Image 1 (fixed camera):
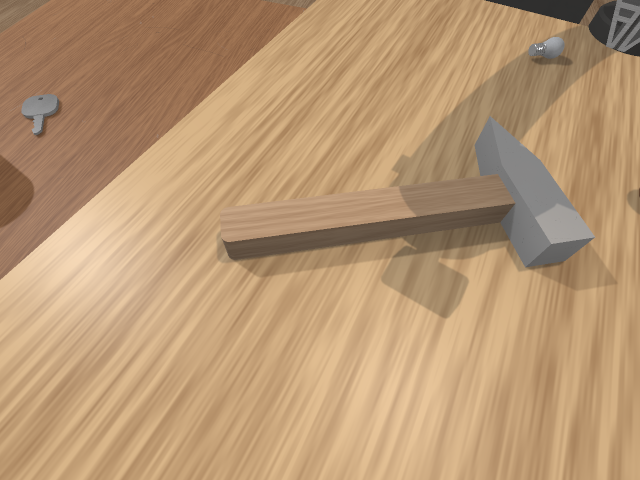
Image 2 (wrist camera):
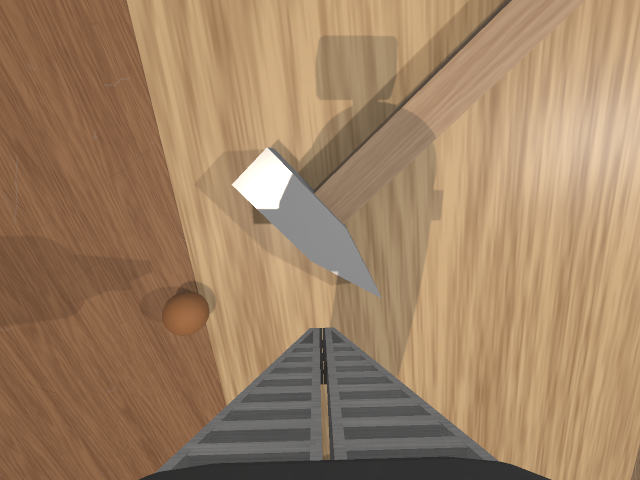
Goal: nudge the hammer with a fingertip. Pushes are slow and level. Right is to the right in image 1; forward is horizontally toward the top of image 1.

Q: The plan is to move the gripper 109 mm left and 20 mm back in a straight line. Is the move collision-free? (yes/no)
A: yes
